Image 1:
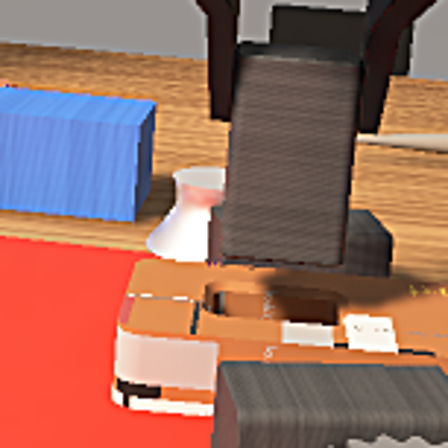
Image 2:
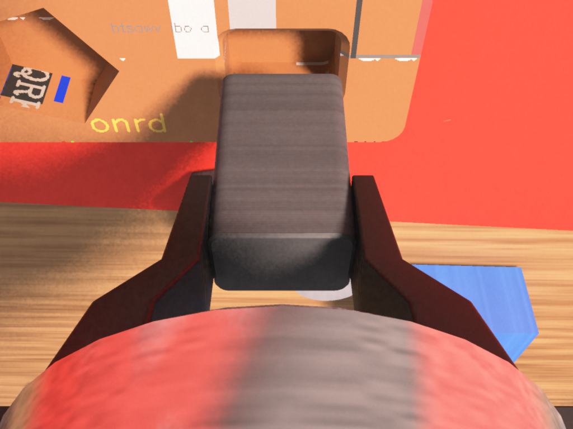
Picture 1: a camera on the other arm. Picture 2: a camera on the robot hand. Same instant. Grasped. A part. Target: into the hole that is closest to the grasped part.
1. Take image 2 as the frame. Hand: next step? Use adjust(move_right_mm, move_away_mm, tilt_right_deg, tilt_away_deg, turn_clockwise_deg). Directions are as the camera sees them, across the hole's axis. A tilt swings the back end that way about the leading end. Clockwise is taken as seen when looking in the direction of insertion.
adjust(0.0, 0.3, 0, 0, 0)
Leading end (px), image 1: (281, 249)
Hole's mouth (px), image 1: (276, 302)
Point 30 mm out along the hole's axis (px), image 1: (288, 165)
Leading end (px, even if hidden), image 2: (281, 105)
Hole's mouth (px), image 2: (281, 71)
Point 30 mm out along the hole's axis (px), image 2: (281, 168)
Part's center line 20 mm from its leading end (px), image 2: (281, 173)
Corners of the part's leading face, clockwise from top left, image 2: (223, 74), (339, 74), (334, 133), (229, 133)
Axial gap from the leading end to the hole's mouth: 12 mm
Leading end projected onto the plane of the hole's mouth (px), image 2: (281, 70)
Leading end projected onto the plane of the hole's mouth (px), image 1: (276, 302)
